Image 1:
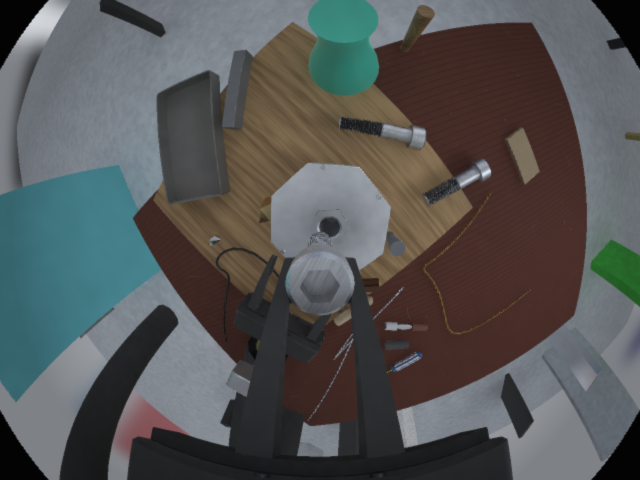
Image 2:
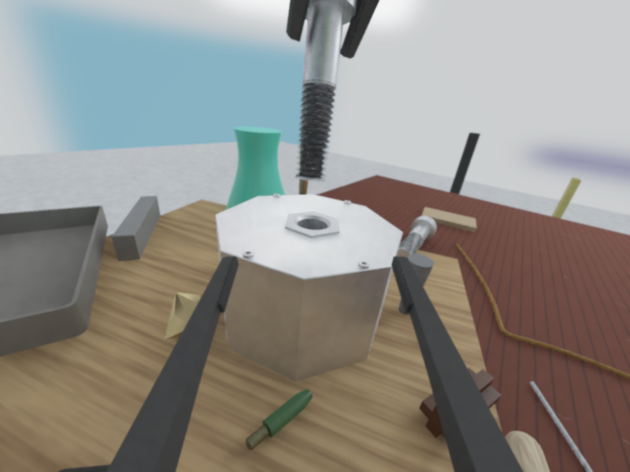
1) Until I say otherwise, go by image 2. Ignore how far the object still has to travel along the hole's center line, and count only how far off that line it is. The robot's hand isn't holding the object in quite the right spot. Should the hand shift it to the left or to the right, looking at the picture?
It should shift it to the right.
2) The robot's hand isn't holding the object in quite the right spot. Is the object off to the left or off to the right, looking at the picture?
It's off to the left.
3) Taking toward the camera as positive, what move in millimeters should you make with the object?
-6.6 mm
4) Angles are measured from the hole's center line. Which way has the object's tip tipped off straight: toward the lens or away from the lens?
Toward the lens, by 12°.
